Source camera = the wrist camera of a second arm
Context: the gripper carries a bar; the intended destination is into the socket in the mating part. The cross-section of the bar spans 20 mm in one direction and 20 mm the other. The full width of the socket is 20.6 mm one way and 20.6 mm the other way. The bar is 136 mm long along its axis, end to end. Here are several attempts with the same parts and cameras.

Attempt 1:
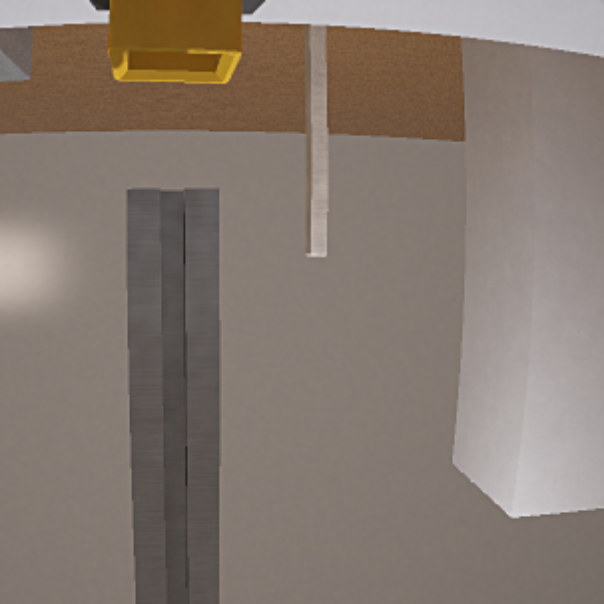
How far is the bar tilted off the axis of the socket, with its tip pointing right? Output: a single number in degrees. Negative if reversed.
-2
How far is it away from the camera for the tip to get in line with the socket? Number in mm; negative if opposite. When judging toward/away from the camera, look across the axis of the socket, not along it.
-9
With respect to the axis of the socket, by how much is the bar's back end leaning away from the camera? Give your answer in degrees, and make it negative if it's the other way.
0
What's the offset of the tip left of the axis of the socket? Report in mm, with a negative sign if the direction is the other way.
0
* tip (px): (170, 192)

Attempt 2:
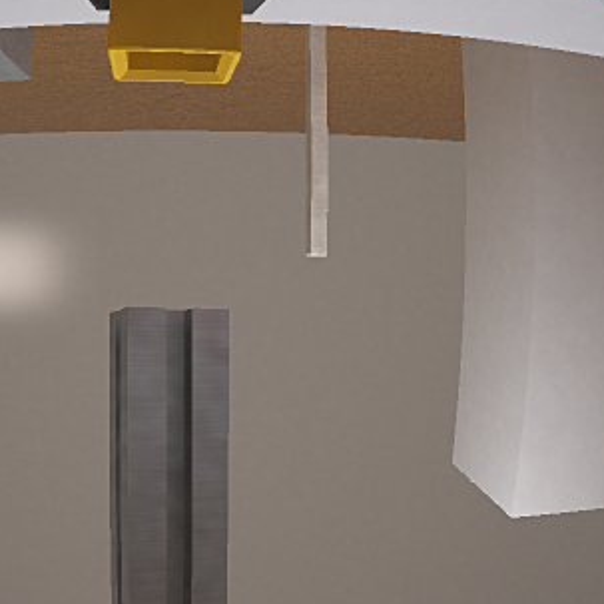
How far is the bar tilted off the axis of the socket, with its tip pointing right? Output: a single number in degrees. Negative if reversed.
-1
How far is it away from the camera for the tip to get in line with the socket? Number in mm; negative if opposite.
+8
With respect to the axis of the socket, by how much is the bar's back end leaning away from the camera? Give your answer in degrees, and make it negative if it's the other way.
-10
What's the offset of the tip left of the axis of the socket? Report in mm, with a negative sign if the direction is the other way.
0
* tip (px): (166, 311)

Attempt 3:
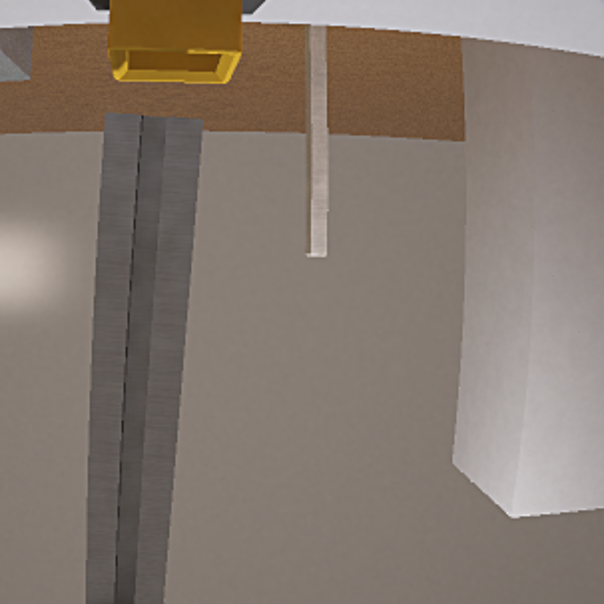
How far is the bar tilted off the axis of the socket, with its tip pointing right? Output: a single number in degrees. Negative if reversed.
+3
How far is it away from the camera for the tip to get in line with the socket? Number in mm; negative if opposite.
0
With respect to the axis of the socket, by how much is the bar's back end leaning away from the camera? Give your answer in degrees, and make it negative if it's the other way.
+9
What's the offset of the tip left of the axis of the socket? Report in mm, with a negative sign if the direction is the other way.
+3
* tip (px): (156, 117)
